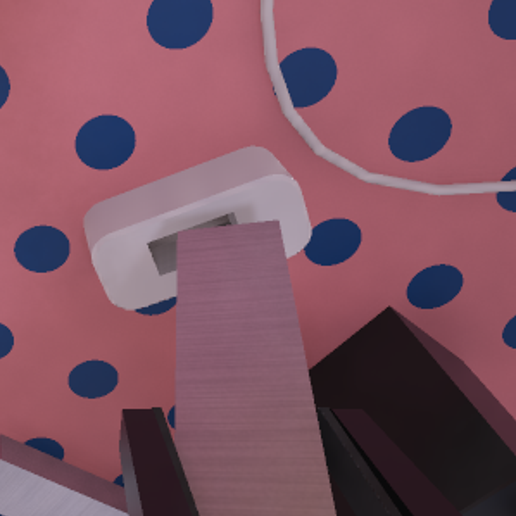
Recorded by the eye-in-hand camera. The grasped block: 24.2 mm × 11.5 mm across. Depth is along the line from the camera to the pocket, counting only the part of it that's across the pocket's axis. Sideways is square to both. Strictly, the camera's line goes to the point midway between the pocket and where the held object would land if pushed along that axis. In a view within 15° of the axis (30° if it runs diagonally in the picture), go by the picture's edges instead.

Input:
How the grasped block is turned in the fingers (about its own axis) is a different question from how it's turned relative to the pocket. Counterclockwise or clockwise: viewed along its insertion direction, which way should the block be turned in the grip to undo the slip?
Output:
It should be turned clockwise in the grip.
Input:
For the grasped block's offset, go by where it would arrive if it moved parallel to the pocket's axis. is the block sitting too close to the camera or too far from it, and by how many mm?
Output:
too close to the camera, 7 mm
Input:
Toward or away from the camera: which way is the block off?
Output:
Toward the camera
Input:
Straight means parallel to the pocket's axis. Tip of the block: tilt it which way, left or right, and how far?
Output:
15° to the left
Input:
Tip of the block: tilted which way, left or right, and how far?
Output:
15° to the right
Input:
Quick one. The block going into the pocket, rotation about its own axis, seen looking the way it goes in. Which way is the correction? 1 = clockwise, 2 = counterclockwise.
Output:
2
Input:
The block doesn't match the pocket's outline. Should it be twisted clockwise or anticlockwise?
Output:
anticlockwise
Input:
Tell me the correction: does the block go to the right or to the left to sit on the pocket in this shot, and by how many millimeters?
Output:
To the left, 8 millimeters
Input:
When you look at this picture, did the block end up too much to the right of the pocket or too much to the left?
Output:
right
